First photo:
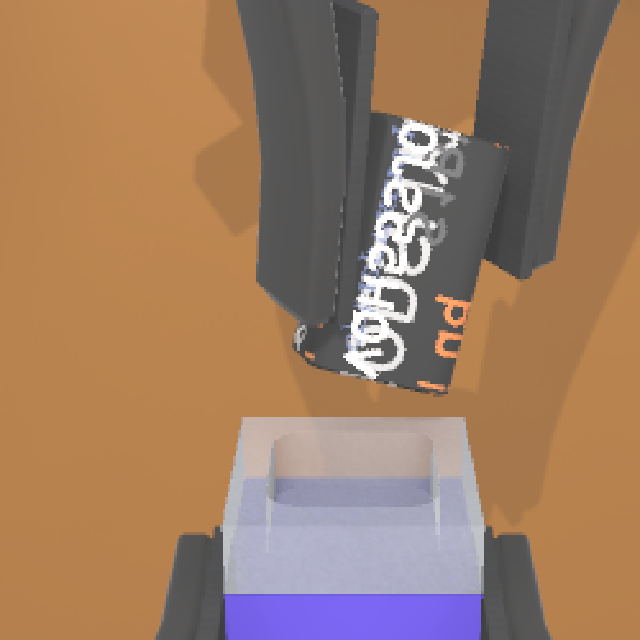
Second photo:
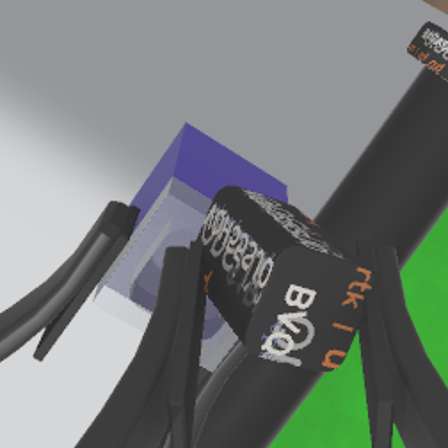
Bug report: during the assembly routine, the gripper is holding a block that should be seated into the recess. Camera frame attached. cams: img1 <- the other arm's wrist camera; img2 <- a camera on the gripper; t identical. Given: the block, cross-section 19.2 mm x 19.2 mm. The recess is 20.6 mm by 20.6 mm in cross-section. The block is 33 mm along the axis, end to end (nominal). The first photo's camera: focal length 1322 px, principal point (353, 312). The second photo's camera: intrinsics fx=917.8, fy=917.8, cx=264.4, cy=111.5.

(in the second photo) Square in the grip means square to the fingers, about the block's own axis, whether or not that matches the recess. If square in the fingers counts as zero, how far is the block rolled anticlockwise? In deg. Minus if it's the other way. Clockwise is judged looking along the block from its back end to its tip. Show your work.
Across its tip, its midline runs from (225, 285) to (263, 194)
Square in the fingers, that would run from (245, 286) to (243, 193)
So it's rolled about 25° clockwise
Final answer: -25
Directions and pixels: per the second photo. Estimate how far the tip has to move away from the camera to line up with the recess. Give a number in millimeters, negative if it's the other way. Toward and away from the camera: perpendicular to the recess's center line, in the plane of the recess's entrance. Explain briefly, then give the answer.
The second photo: tip at (244, 240), recess at (191, 286)
The first photo: tip at (366, 371), recess at (353, 466)
Let g be the gap along the axis, d the offset away from the second photo's camera, and s the offset to the right in the second photo
s ≈ 9.6 mm
In the second photo it looks -10.0 mm out along the axis: 0.49 g + 0.87 d - 0.04 s = -10.0
In the first photo it looks 12.6 mm out along the axis: 0.9 g - 0.39 d + 0.21 s = 12.6
Solving: g = 5.6 mm, d = -14.2 mm
Final answer: 14.2
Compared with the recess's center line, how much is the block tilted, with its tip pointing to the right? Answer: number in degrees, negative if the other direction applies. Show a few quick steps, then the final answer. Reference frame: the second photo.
Tip at (244, 240)
30 mm back along its center line: (305, 303)
If it were straight, that would be at (241, 323)
The difference has a component of 62.7 px to the right
At about 6.14 px/mm, that's 62.7 / 6.14 = 10.2 mm
Its back end leans asin(10.2 / 30) = 20° that way, so its tip points to the left
Final answer: -20
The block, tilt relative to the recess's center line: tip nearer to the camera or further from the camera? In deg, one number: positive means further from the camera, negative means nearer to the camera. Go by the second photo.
7
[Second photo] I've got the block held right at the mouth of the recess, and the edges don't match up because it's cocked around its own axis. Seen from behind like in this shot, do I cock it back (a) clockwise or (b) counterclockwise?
a
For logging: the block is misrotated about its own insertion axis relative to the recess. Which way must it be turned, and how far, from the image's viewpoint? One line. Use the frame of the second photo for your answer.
clockwise 9 degrees
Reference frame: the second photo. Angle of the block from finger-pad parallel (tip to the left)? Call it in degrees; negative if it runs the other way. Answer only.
21
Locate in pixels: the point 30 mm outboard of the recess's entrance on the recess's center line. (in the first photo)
(353, 231)
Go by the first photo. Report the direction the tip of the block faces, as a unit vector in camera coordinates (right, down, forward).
[-0.25, 0.97, 0.07]
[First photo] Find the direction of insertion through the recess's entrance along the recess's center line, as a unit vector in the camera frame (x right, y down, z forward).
[0.00, 0.94, 0.34]
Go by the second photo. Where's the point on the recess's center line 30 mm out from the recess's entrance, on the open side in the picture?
(178, 372)
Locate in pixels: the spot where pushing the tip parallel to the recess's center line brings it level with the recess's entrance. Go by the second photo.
(245, 227)
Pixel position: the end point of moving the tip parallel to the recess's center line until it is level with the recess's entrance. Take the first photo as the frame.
(366, 410)
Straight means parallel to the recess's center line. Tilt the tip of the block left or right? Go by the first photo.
Right
